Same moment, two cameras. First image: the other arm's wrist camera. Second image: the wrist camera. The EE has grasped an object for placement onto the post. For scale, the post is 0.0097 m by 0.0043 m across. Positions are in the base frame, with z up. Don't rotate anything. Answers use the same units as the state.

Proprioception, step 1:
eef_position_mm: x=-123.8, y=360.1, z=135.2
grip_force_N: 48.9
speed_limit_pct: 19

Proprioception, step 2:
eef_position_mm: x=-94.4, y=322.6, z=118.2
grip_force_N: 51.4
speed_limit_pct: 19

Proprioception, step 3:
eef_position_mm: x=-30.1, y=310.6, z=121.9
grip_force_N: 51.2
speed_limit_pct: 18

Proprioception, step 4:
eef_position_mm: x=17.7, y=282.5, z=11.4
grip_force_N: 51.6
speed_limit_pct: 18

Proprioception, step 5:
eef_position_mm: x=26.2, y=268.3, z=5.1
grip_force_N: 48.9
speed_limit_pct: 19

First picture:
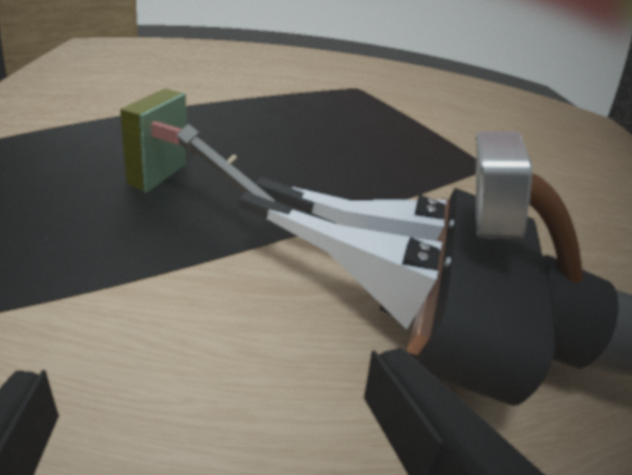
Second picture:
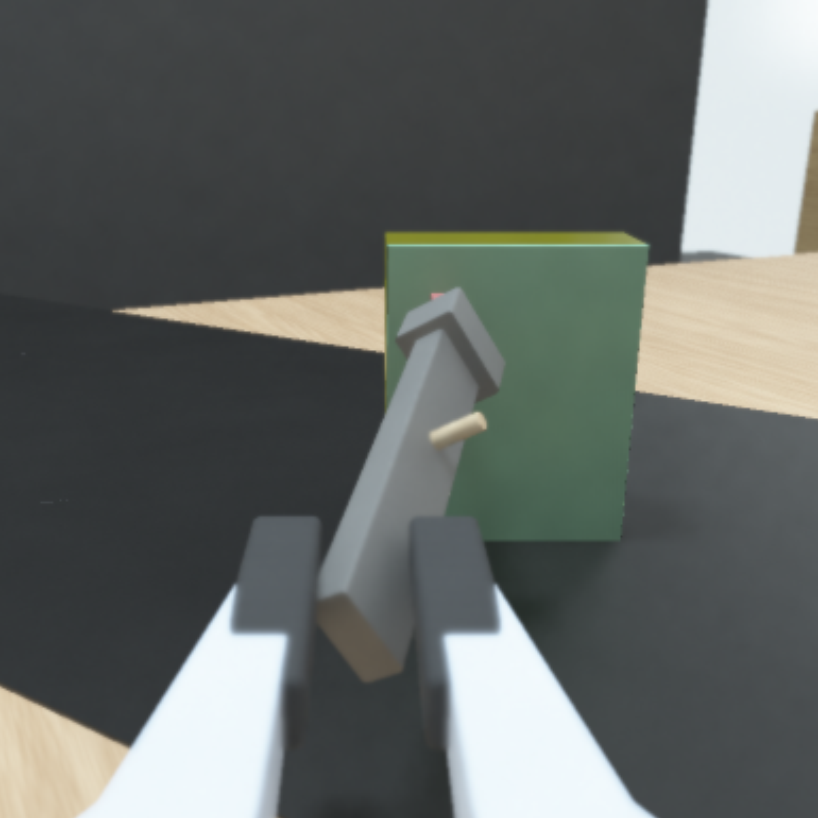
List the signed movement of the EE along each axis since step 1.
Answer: x=150.0, y=-91.8, z=-130.1
